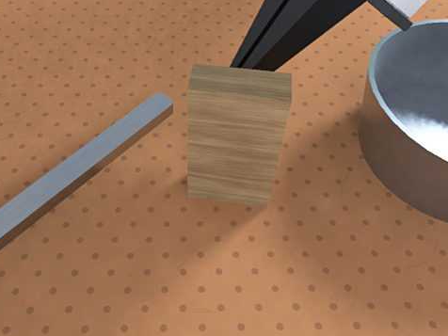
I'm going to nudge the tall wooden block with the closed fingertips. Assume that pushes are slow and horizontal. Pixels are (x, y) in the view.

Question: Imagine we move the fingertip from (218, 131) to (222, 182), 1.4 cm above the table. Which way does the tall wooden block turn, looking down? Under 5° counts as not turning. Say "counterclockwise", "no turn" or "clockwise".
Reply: counterclockwise
